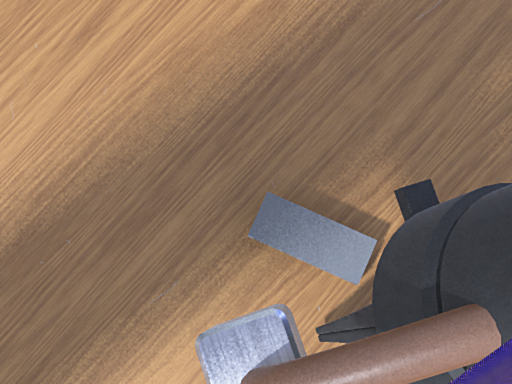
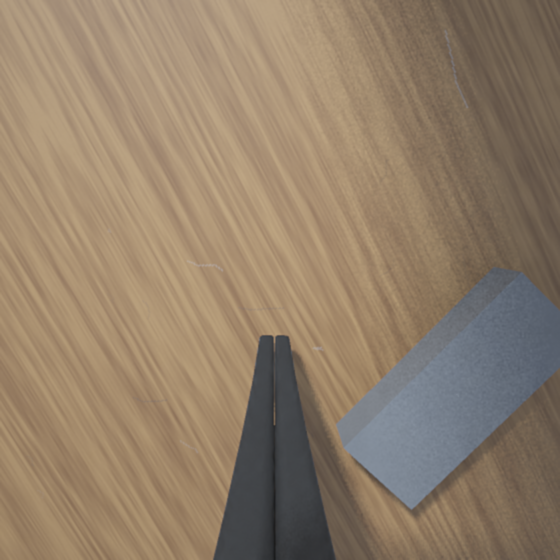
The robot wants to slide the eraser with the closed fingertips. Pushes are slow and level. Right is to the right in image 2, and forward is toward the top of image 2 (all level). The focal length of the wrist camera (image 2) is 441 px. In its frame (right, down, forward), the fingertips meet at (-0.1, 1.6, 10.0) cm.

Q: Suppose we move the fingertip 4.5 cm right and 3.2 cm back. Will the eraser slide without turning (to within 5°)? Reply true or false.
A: false
